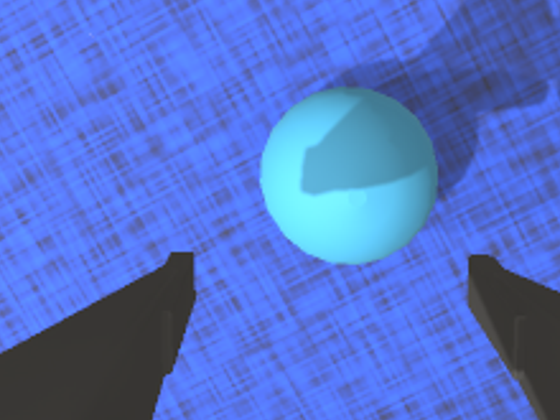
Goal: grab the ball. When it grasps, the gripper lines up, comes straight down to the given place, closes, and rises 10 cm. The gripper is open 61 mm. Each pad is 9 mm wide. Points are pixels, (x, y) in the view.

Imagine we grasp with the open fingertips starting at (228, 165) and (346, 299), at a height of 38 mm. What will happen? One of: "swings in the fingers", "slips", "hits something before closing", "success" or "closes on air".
slips
